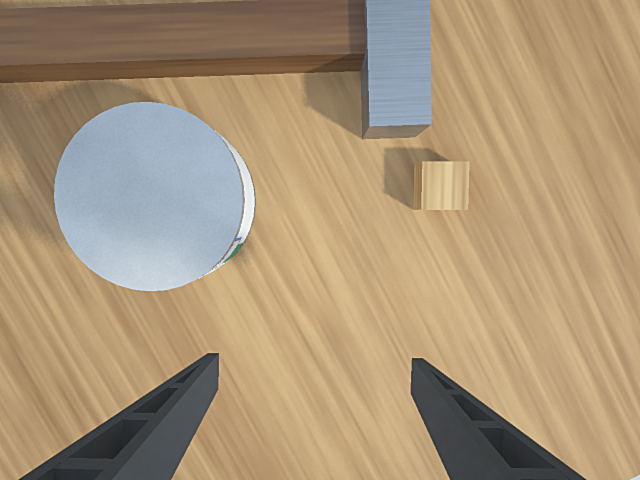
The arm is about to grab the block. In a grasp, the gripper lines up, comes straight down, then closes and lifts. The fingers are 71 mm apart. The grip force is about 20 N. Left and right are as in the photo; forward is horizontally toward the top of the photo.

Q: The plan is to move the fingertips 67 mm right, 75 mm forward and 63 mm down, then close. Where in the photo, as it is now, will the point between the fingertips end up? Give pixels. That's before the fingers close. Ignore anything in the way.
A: (443, 183)

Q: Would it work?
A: Yes.
